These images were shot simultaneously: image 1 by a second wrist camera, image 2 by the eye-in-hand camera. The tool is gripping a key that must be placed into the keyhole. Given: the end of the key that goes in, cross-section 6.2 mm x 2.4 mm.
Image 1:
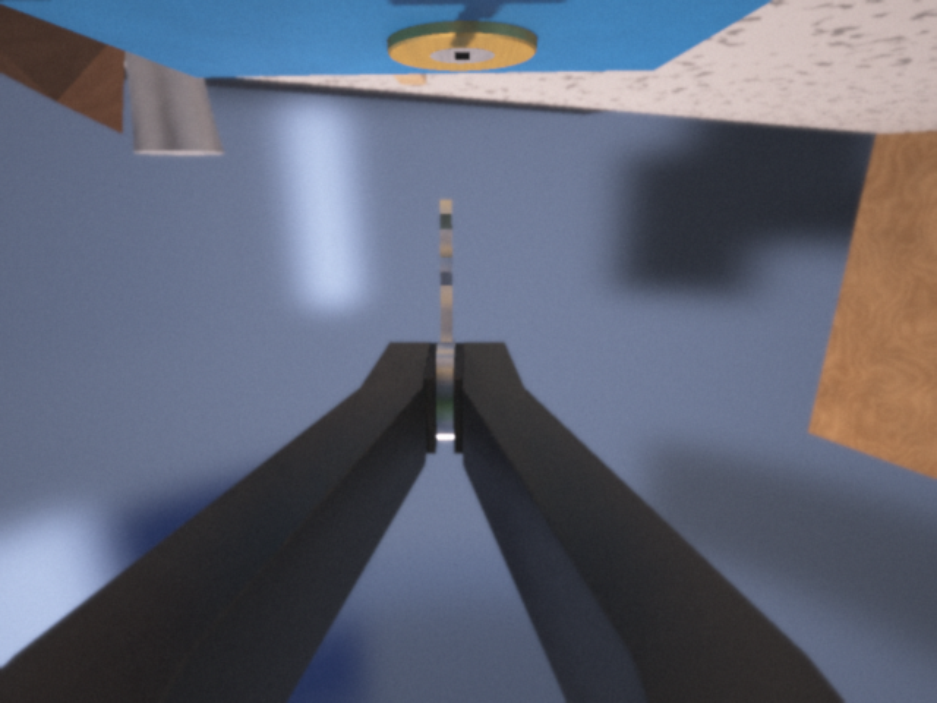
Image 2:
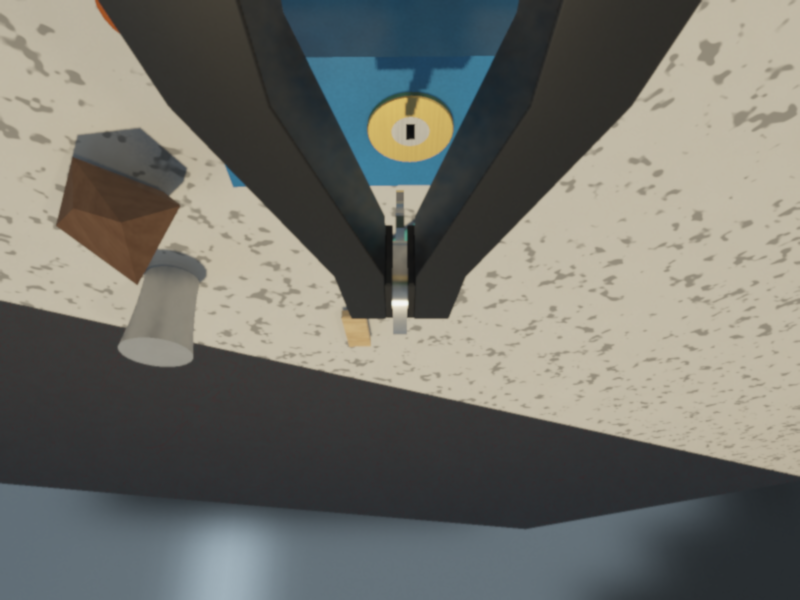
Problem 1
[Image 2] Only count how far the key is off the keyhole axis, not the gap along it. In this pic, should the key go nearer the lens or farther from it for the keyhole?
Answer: Farther

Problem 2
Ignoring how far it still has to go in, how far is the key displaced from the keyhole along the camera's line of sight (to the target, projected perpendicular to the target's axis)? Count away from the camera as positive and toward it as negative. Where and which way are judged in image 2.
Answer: -1.1 mm

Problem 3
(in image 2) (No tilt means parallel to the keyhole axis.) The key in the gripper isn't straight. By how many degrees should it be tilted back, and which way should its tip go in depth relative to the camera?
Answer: 12°, tip toward the camera

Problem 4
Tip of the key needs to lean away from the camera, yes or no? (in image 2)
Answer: No

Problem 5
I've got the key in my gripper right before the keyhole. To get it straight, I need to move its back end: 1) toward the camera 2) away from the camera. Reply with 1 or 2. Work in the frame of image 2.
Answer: 2

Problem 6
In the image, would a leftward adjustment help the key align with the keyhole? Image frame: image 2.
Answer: No

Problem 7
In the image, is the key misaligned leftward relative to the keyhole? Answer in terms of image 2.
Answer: Yes
